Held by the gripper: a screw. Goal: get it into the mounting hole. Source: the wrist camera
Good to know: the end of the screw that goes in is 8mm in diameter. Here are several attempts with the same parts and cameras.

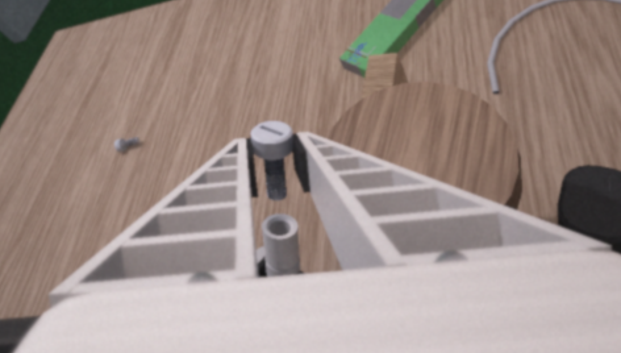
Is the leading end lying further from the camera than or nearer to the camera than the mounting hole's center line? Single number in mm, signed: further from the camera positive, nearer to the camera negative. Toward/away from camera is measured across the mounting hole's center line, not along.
0.0
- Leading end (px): (277, 194)

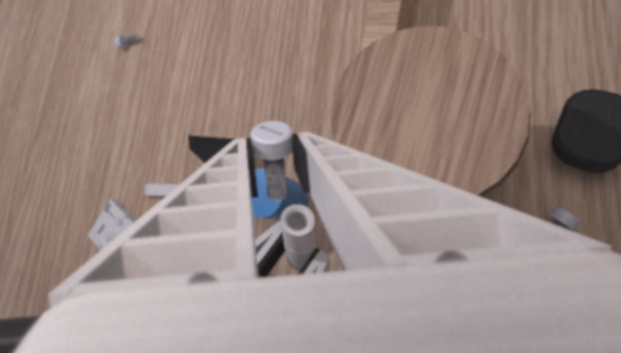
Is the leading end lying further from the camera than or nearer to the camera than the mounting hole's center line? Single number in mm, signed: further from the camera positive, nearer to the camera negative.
-2.1
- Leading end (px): (277, 194)
